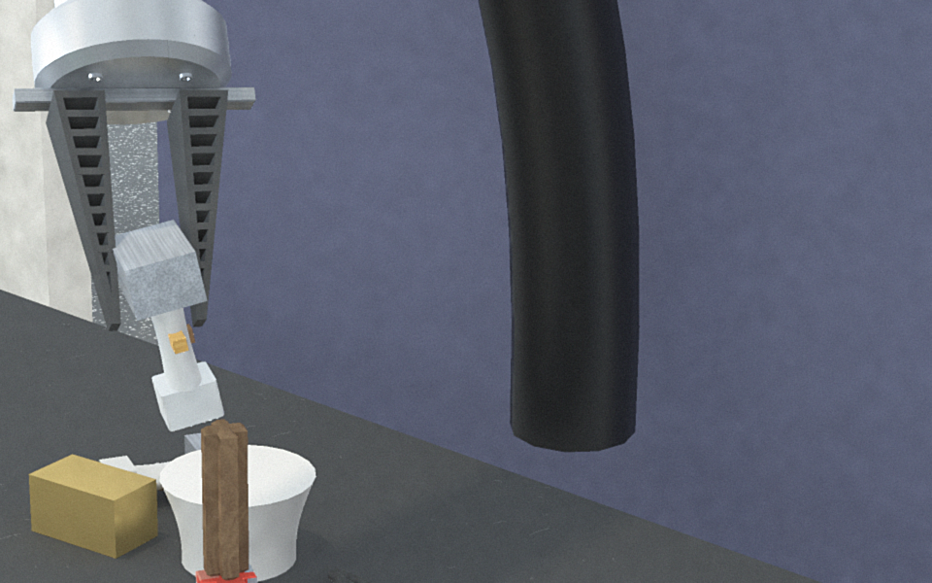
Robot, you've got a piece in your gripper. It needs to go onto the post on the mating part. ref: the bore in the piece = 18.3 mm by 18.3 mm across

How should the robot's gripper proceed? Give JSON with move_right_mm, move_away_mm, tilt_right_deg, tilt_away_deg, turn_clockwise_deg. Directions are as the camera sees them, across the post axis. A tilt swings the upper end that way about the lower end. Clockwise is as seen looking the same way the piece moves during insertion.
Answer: {"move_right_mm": 12.0, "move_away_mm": 6.6, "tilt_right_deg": 12, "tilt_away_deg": 3, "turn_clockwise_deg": 0}
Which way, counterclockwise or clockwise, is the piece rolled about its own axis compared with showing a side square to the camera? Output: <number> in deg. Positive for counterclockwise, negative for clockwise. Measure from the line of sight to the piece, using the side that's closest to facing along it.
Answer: 6
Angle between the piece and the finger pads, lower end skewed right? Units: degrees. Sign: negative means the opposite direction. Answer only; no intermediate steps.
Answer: 14
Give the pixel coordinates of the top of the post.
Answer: [224, 425]
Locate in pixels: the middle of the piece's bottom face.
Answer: [192, 413]
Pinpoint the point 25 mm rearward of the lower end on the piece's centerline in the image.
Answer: [177, 354]
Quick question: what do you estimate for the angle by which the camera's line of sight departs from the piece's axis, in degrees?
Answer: 66
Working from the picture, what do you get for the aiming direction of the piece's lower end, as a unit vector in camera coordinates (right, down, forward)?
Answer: [0.17, 0.91, 0.37]
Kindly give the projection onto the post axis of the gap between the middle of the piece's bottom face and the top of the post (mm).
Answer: 7.7
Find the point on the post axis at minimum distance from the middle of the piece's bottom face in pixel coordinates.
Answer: [223, 406]
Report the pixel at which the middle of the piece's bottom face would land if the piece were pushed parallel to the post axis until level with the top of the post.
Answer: [192, 432]
